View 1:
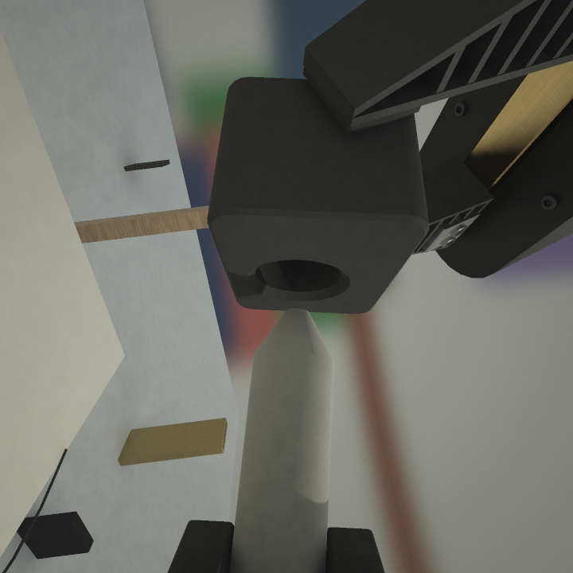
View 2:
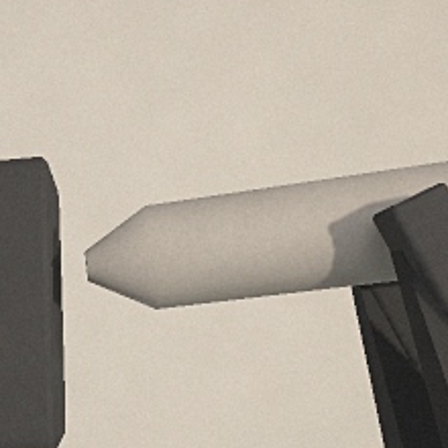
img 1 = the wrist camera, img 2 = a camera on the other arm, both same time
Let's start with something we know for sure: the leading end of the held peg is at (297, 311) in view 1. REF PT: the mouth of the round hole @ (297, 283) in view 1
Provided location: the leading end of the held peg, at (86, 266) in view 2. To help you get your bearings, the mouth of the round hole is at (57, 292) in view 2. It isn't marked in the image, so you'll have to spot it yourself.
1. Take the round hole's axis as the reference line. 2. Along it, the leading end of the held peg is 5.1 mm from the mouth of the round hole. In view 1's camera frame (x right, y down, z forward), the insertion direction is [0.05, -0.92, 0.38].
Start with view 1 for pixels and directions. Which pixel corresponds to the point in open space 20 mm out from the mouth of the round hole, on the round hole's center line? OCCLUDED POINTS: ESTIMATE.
(294, 374)

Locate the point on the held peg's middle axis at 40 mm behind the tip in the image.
(281, 511)

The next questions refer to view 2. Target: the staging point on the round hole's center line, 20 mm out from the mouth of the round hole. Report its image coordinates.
(178, 287)

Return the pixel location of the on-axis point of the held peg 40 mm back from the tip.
(338, 232)

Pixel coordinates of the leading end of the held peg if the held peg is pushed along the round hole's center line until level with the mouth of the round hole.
(56, 268)

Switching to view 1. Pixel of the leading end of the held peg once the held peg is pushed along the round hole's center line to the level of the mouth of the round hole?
(298, 290)

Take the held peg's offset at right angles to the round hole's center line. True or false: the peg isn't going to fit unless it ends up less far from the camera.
True

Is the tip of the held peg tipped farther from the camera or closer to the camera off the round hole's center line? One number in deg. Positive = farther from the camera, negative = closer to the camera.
-5

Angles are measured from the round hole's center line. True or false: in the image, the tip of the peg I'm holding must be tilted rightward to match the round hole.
False

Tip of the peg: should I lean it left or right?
Left.

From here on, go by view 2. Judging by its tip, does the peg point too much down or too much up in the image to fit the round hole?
down

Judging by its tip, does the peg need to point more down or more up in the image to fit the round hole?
up
